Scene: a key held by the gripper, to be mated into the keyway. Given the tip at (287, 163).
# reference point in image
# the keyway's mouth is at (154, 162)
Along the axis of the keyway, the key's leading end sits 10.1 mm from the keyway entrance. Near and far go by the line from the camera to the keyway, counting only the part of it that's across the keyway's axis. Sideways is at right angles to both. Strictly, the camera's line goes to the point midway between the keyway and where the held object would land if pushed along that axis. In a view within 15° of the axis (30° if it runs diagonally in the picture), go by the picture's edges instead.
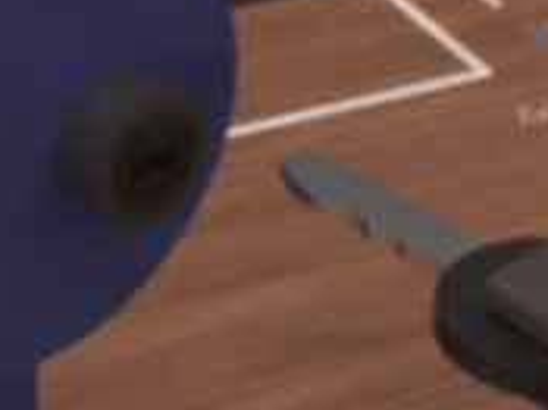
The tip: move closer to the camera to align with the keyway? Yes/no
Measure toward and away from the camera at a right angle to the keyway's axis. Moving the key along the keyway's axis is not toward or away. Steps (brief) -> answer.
Tip at (287, 163), keyway at (154, 162)
Gap along the axis ≈ 10.1 mm
Pushed straight in, it lands at (232, 131)
Its miss has a component of 50.5 px farther from the camera
Scale that way ≈ 5.1 px/mm
Offset = 50.5 / 5.1 = 9.9 mm
So: Yes
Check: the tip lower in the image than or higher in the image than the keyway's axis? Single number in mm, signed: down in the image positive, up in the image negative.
-8.4
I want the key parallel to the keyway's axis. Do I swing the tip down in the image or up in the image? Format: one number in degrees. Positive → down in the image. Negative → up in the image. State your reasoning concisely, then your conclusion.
Tip at (287, 163)
30 mm back along its center line: (468, 269)
If it were straight, that would be at (466, 270)
The difference has a component of 2.0 px up in the image
At about 8.73 px/mm, that's 2.0 / 8.73 = 0.2 mm
Its back end leans asin(0.2 / 30) = 0° that way
So: 0
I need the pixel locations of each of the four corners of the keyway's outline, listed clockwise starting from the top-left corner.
(127, 163), (181, 140), (180, 162), (127, 185)
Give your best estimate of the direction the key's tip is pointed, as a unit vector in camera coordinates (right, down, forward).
[-0.68, -0.33, 0.65]
